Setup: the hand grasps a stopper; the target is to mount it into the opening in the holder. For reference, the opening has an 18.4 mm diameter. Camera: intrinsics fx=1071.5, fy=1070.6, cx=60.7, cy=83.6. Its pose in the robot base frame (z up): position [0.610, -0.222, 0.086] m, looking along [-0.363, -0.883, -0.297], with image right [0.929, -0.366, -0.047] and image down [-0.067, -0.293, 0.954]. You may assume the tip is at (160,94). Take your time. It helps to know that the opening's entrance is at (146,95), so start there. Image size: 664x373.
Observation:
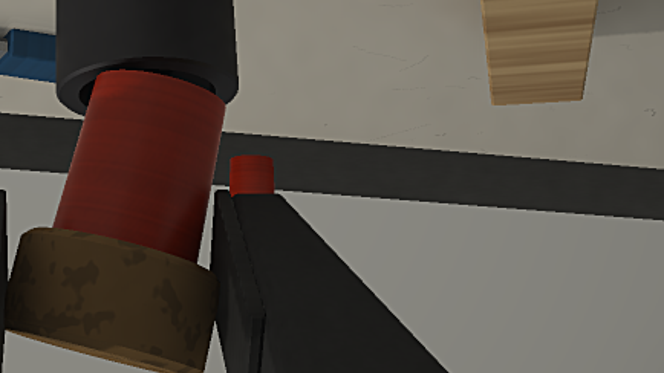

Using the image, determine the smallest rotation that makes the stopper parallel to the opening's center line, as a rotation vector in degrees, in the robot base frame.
[0, 15, -1]

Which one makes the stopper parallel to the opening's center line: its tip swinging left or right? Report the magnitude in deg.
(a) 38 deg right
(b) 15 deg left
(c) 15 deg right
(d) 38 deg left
b

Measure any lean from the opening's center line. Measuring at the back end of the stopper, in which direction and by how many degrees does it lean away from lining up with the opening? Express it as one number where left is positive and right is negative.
+15°

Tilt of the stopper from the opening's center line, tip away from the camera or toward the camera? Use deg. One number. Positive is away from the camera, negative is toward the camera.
-4

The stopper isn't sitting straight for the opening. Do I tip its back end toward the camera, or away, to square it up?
Toward

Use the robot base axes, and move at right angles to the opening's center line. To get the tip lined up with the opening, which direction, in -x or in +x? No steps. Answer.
-x

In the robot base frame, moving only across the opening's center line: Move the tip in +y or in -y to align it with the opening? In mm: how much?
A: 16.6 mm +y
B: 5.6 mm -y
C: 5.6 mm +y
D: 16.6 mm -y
B

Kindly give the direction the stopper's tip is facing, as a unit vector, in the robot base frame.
[0.20, -0.05, -0.98]

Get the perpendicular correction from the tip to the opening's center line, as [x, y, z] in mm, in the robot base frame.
[-3.5, -5.6, 0.5]

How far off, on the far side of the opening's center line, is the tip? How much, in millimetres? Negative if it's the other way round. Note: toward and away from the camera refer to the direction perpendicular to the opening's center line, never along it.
-6.4

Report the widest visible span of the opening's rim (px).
137

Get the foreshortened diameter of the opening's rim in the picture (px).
49

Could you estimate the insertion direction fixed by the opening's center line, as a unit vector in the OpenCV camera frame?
[0.00, -0.93, 0.37]

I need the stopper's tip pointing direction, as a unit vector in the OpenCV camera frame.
[0.25, -0.93, 0.26]

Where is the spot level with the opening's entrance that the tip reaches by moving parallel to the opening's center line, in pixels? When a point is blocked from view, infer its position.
(159,76)
